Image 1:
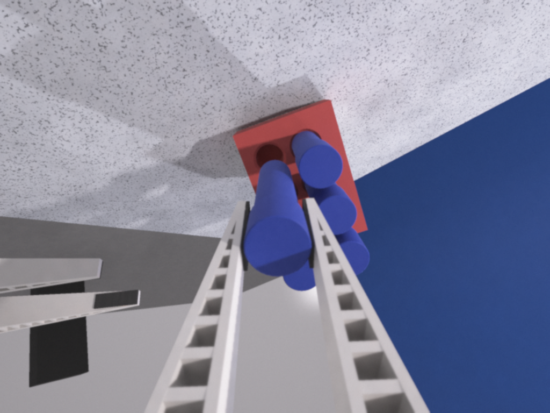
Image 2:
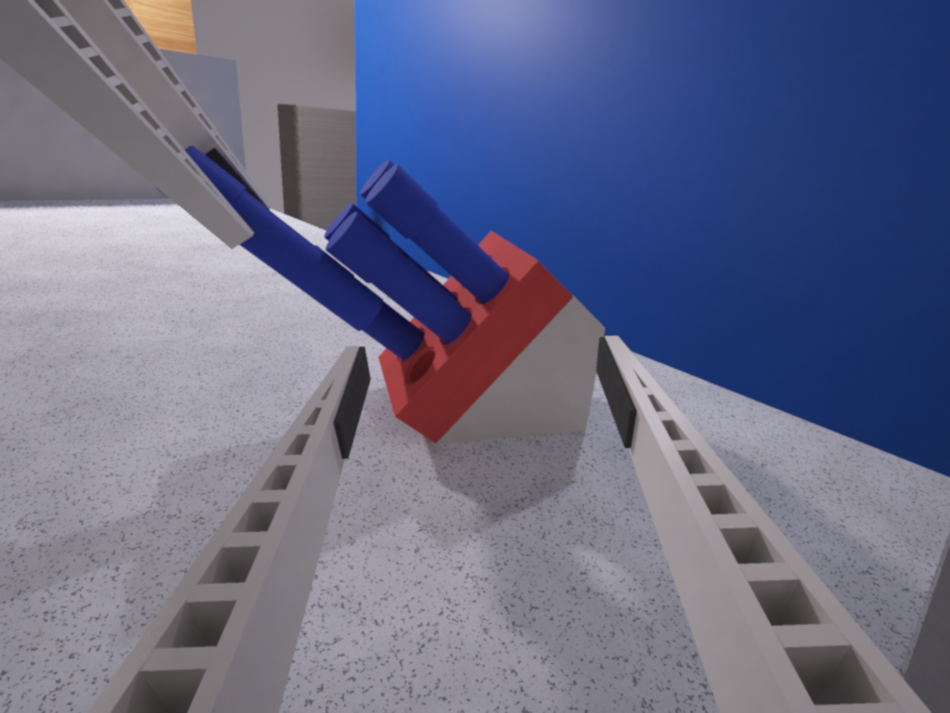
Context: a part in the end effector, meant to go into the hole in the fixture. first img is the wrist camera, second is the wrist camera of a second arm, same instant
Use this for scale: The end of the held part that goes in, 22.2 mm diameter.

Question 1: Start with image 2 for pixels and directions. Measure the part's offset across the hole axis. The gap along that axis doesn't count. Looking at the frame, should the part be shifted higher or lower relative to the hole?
Lower
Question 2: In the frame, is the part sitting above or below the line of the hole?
Above
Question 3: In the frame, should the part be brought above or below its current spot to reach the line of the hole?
Below
